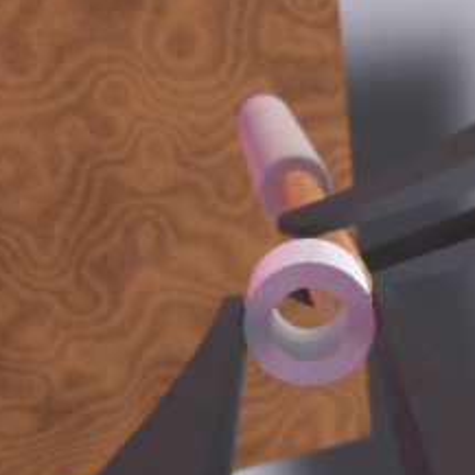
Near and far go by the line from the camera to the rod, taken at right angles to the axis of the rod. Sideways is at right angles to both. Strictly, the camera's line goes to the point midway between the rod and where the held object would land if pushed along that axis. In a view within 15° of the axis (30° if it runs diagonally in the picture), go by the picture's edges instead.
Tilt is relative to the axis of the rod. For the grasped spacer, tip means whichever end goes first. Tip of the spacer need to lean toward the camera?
Yes

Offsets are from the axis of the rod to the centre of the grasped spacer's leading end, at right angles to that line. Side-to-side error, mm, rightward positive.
-5 mm

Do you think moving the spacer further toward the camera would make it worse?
Yes

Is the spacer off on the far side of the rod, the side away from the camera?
No

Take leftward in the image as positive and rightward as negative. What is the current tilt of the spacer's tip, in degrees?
-5.0°

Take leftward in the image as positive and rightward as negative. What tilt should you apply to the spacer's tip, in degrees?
5.0°
